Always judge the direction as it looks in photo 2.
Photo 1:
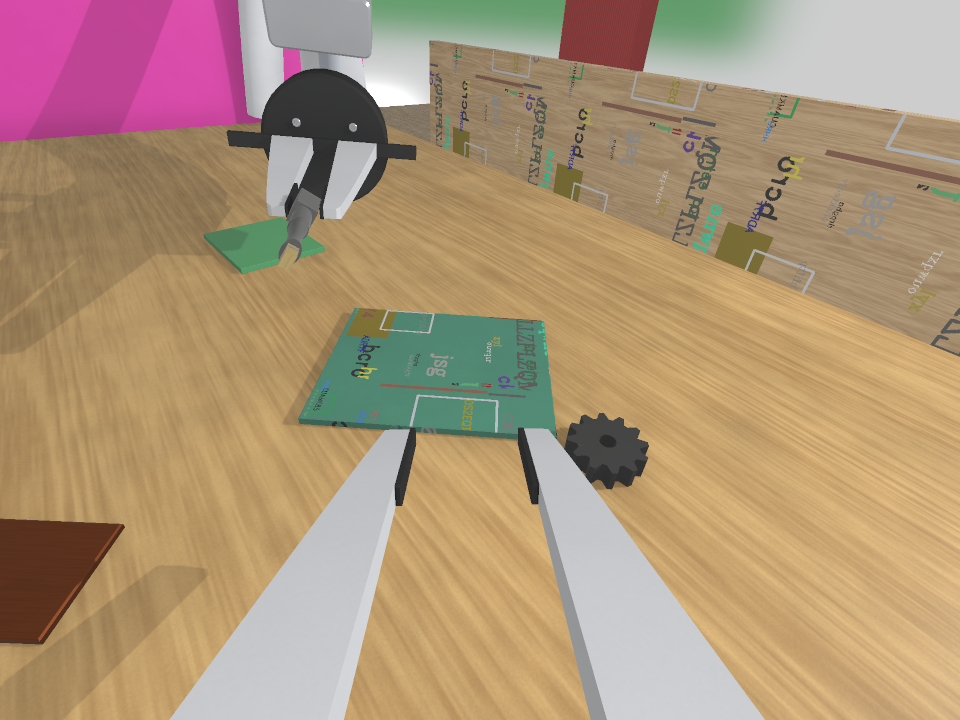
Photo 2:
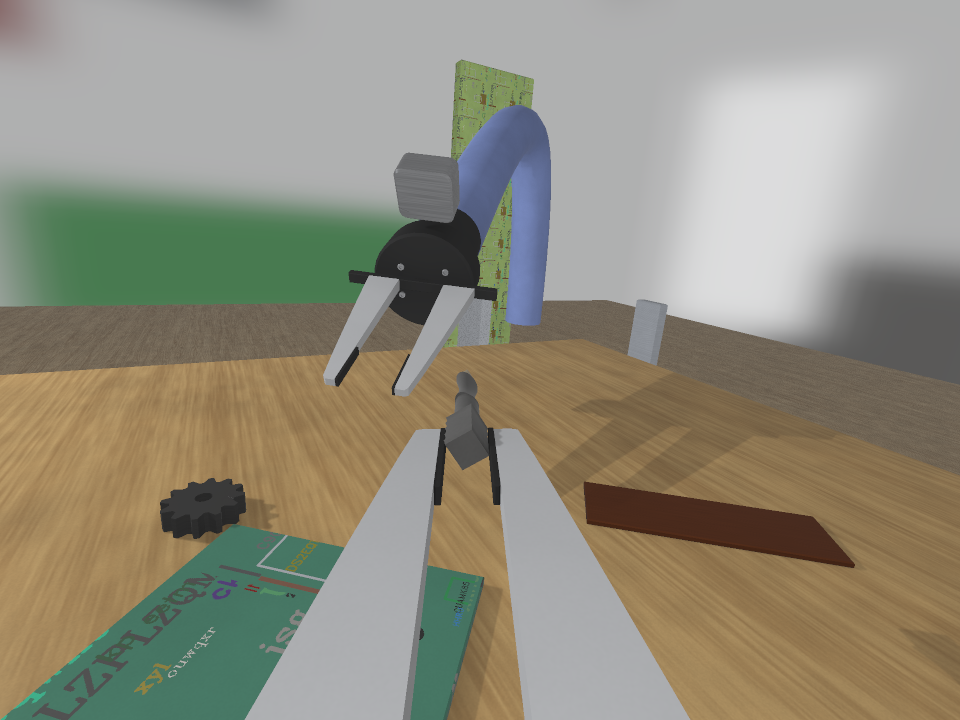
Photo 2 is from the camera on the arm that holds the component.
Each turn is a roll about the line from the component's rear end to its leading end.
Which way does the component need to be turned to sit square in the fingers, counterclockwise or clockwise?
clockwise
